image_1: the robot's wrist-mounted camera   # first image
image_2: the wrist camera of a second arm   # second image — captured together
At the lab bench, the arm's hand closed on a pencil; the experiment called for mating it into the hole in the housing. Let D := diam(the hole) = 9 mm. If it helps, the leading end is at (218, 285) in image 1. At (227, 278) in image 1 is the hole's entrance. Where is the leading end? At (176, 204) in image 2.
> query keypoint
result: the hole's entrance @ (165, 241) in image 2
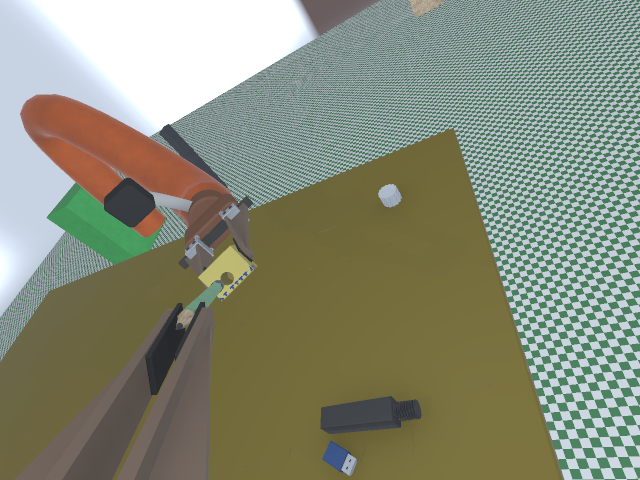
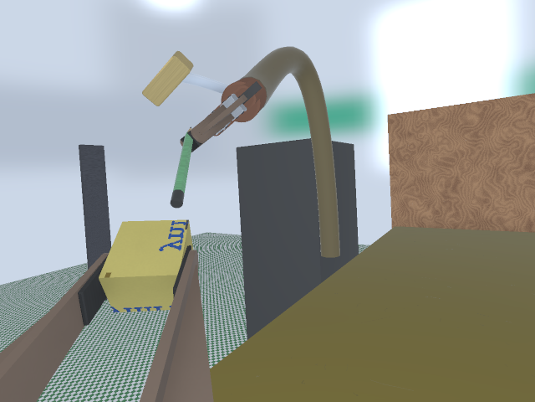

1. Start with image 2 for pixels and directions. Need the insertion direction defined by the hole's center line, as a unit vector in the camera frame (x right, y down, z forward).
[0.08, 0.59, -0.80]
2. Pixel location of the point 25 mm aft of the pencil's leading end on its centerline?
(180, 180)
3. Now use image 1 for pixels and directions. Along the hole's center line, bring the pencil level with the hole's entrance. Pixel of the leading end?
(226, 279)
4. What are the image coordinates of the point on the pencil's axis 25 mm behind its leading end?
(212, 291)
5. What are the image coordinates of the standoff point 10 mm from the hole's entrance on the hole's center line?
(224, 280)
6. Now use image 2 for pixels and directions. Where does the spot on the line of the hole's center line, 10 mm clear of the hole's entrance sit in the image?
(168, 227)
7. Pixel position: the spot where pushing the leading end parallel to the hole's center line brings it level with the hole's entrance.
(167, 241)
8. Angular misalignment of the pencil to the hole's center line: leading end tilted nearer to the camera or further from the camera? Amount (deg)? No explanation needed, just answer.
3° nearer
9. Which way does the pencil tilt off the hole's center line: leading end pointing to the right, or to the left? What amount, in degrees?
2° right
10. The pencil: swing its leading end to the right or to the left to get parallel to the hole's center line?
Left
